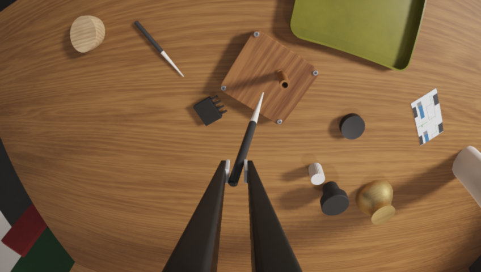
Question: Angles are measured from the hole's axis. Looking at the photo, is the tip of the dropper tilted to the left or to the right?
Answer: To the right.
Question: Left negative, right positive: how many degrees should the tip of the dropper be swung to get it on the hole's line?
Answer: -11°
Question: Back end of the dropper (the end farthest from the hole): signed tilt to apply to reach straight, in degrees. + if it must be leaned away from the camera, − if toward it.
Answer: -13°
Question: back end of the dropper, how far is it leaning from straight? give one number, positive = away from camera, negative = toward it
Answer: +13°
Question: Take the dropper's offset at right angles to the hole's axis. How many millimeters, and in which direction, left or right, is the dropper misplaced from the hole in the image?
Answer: 22 mm, left
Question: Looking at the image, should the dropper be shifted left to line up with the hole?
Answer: No
